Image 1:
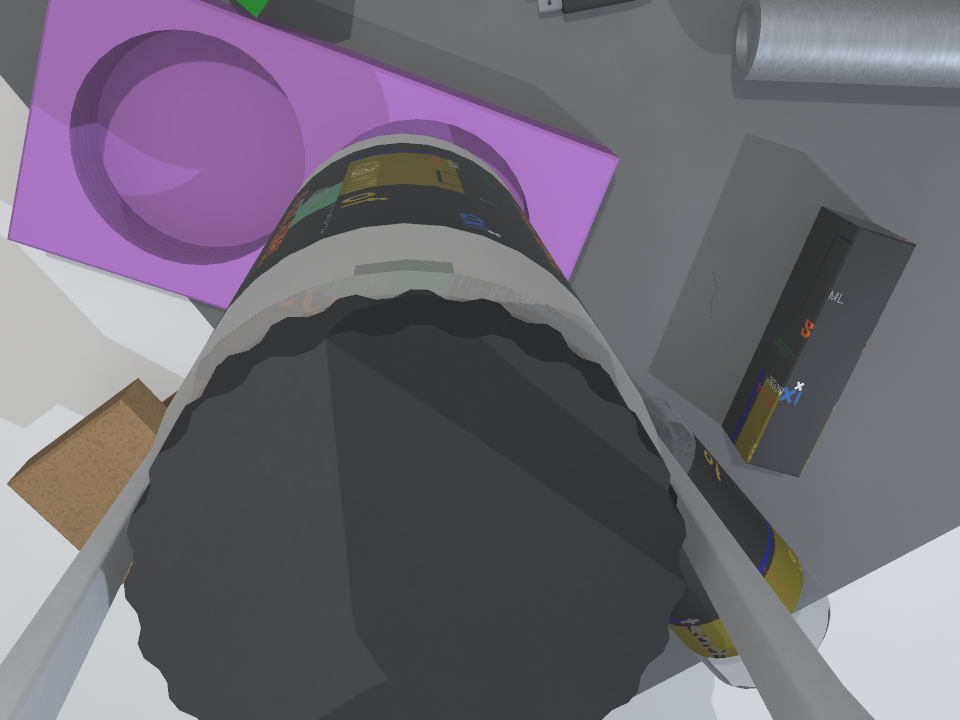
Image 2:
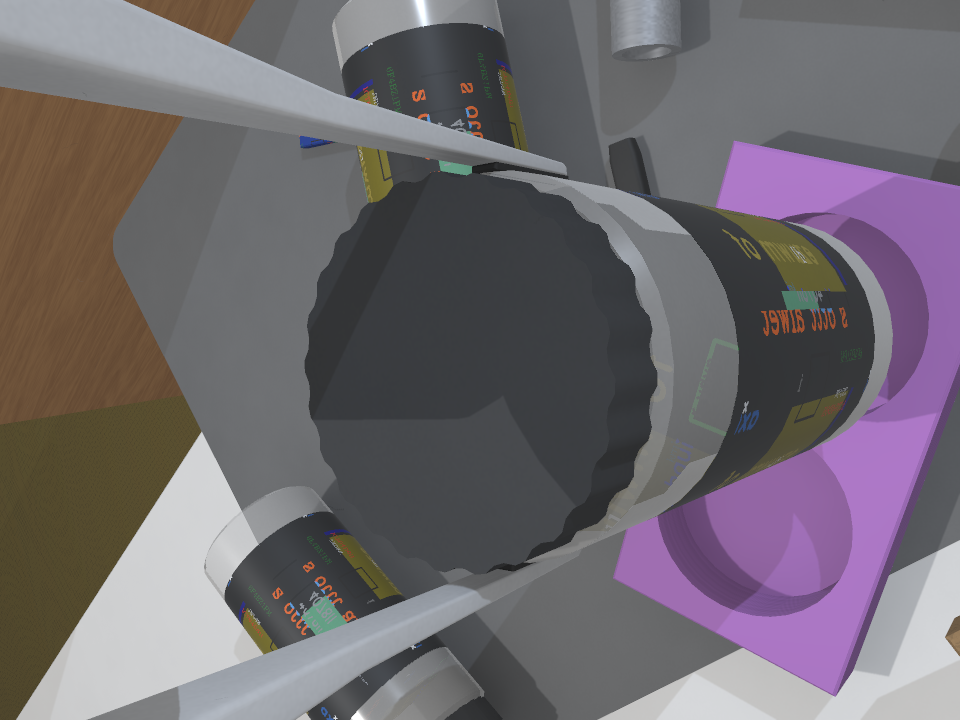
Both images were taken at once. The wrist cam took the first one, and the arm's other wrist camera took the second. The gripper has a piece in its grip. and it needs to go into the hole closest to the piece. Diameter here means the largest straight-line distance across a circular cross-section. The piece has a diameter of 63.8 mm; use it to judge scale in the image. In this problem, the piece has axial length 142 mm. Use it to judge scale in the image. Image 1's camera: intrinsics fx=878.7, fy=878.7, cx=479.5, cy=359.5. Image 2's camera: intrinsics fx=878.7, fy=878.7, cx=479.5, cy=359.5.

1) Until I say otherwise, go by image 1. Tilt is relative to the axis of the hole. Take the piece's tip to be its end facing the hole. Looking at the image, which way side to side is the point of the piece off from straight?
Left
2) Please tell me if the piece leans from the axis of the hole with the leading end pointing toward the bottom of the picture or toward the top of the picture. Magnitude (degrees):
down, 1 degree
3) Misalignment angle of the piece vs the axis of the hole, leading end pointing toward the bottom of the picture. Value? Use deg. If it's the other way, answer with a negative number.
1
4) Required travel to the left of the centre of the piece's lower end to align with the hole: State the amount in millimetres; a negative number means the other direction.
-2.6
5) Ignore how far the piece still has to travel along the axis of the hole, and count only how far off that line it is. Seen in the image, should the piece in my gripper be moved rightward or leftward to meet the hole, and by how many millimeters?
Rightward, 2.6 mm
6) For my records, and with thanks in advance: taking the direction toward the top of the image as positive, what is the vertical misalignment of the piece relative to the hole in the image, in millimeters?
+1.4 mm
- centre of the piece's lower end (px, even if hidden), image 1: (405, 259)
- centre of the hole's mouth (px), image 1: (419, 233)
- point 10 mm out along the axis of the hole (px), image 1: (418, 241)
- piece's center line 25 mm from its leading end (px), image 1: (406, 286)
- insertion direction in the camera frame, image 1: [-0.04, -0.38, 0.93]
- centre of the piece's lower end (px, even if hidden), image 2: (771, 338)
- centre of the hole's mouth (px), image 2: (811, 320)
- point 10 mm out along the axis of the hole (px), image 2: (801, 322)
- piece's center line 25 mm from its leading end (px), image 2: (736, 341)
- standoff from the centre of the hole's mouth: 33.1 mm
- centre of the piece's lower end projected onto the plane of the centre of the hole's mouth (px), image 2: (807, 328)
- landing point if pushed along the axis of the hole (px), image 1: (410, 228)
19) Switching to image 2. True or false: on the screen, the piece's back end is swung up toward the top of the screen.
True
